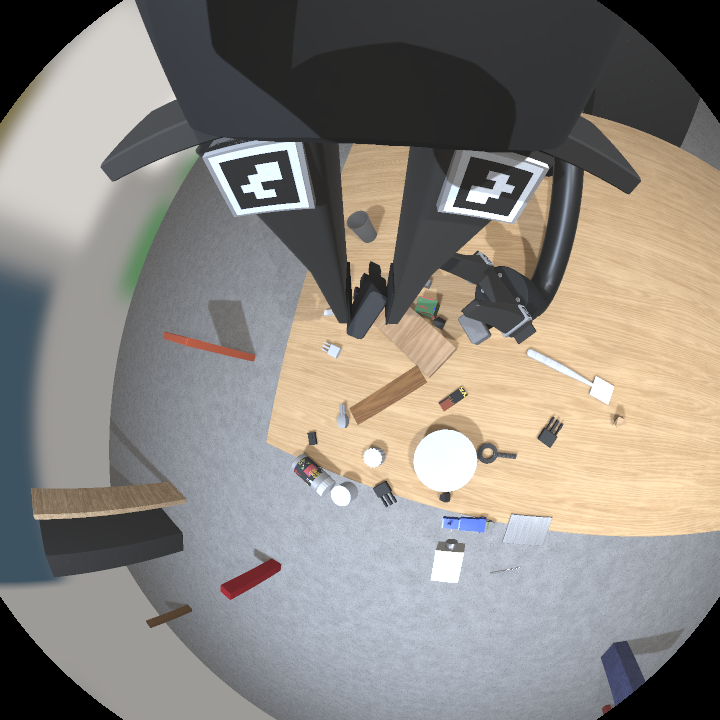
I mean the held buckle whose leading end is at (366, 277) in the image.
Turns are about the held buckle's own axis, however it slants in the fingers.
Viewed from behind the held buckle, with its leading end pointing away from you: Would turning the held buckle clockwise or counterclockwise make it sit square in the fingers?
counterclockwise

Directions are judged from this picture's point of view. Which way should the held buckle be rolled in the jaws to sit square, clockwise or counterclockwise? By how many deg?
27.0° counterclockwise

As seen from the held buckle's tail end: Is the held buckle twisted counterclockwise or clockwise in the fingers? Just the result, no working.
clockwise
